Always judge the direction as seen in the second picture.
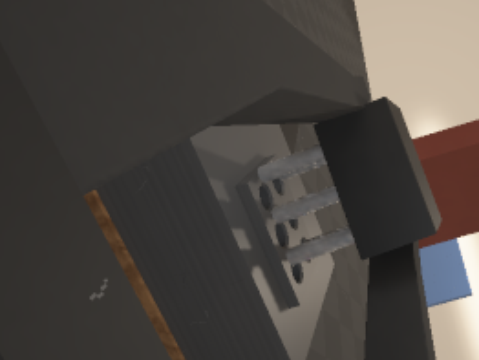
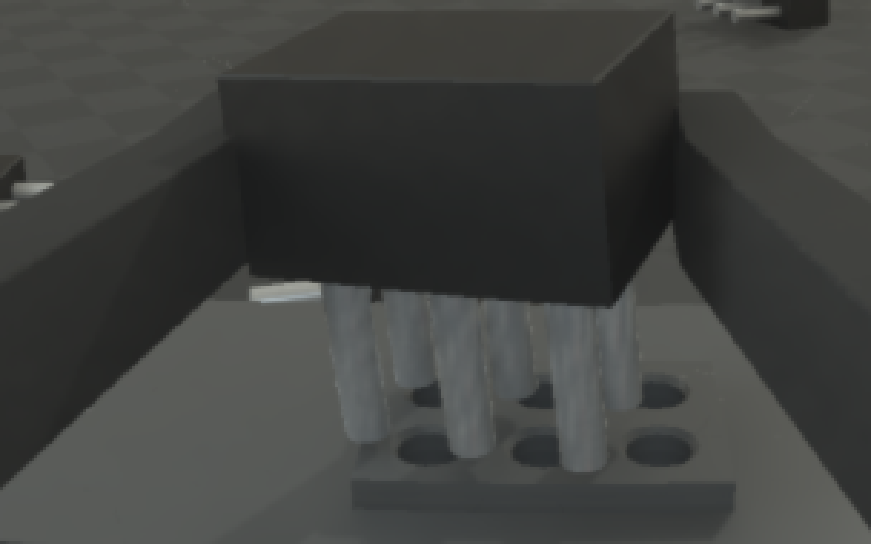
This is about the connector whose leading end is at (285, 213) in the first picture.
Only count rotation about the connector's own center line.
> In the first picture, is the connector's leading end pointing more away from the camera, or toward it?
Away
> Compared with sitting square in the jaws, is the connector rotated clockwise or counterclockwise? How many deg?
Clockwise, 18.9 deg
